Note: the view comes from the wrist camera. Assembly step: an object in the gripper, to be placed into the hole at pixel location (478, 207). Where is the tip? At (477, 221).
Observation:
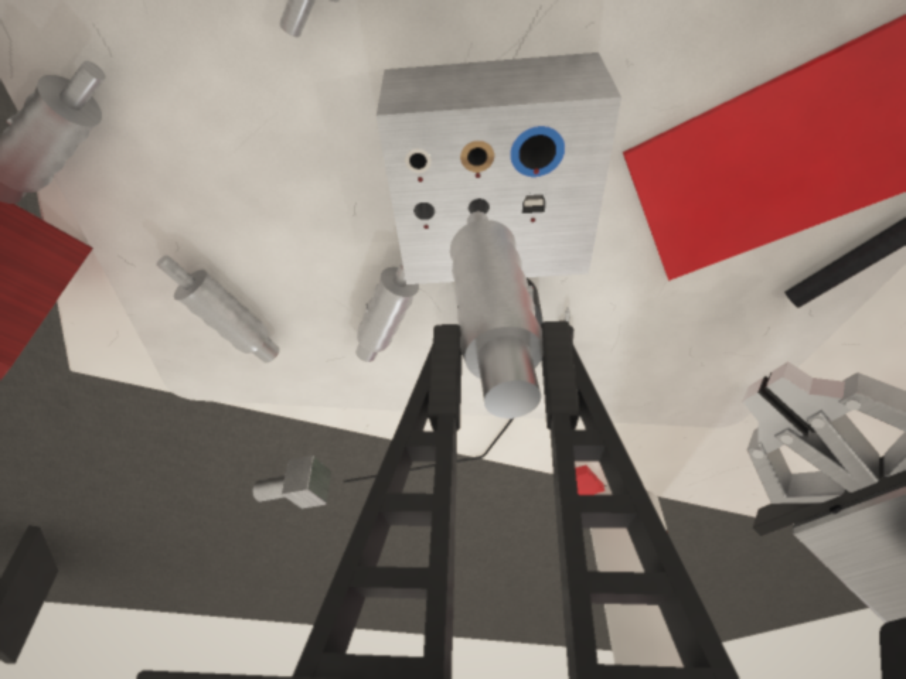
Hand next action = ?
Tilt the object's rear end 4° to the left and 7° further from the camera, pivoting on its tip. Move the object 1 mm to the right and 10 mm further from the camera. Then guide it straight in.
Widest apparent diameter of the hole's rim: 22 px
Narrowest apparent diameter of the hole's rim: 18 px
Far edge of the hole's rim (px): (479, 216)
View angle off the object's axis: 30°
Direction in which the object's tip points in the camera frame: [-0.05, -0.68, 0.73]
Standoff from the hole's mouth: 21 mm
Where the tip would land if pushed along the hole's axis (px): (474, 183)
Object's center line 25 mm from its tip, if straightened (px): (481, 274)
